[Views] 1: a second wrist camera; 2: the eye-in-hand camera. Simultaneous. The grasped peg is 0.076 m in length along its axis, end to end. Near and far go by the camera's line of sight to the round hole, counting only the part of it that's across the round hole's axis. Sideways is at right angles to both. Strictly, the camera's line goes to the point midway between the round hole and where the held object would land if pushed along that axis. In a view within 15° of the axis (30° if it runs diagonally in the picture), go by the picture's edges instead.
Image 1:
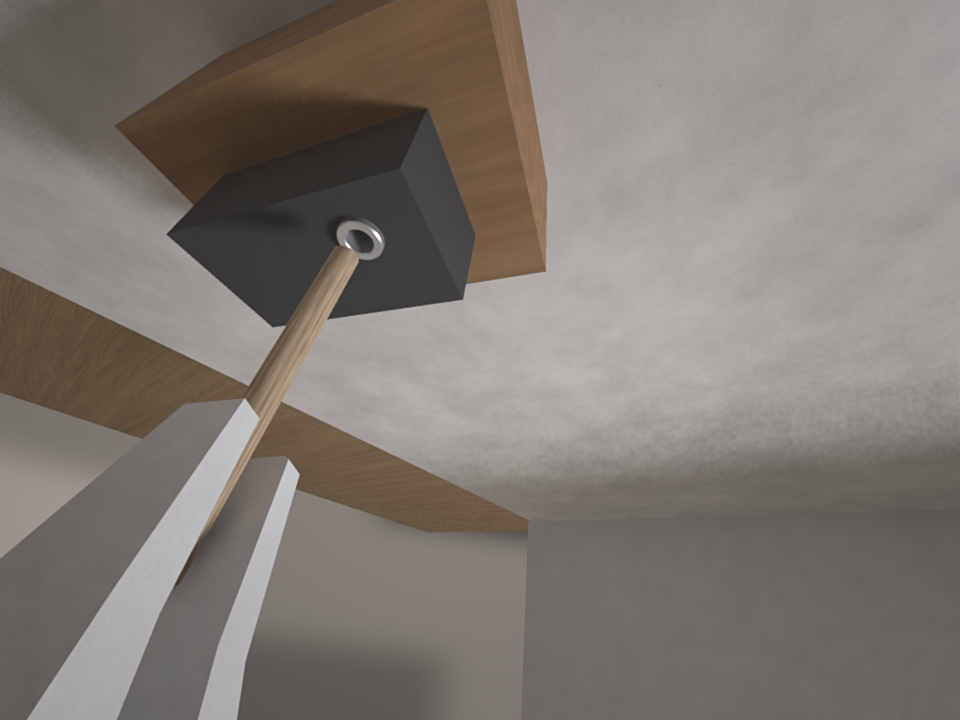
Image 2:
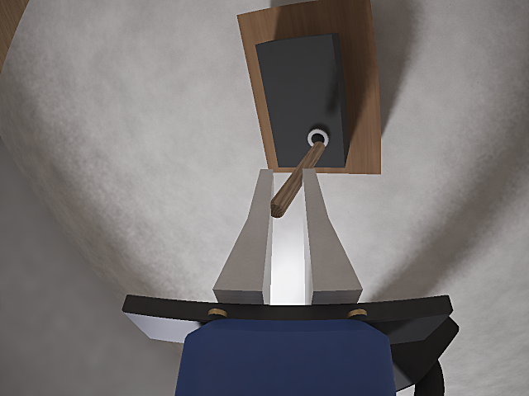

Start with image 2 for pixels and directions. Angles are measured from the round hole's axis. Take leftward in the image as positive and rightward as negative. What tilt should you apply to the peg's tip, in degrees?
3.8°

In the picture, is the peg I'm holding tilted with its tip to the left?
No

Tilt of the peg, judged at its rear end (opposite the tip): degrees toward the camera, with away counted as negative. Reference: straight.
4.9°

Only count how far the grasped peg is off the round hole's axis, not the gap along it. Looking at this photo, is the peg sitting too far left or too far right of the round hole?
It's sitting too far right.

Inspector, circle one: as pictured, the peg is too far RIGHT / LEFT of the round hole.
Right
